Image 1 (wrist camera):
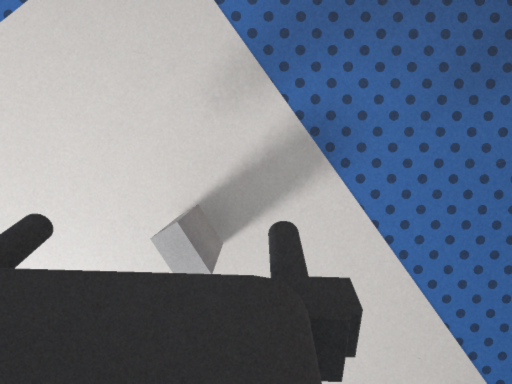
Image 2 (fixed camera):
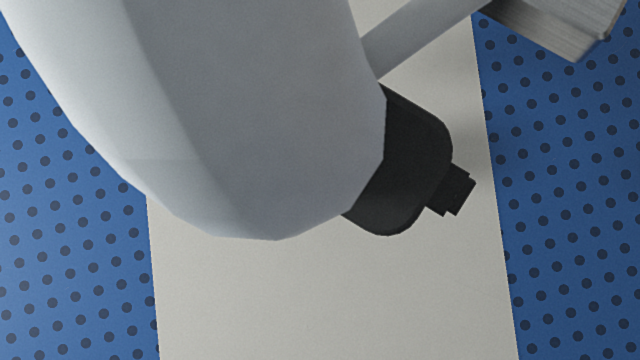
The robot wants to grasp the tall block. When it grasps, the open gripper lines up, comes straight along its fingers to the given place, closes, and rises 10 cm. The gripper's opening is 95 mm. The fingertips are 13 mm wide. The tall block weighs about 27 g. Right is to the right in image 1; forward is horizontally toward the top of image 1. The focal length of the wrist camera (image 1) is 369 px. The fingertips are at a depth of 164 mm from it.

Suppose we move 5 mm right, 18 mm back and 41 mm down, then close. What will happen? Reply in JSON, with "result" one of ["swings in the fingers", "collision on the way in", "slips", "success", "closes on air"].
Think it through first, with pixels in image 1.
Open fingertips: (105, 243) and (274, 248)
Their height above the table: 34 mm
Way in: clear.
The fingers overlap it by 34 mm from their tips.
Width at the pads: 21 mm
Once gripped, the pads press on it about 10° from head-on.
Weight: about 27 g
Center of mass: (192, 241)
The pads can hold that.
Answer: {"result": "success"}

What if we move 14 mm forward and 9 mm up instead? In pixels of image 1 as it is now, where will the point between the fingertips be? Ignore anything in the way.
(155, 200)
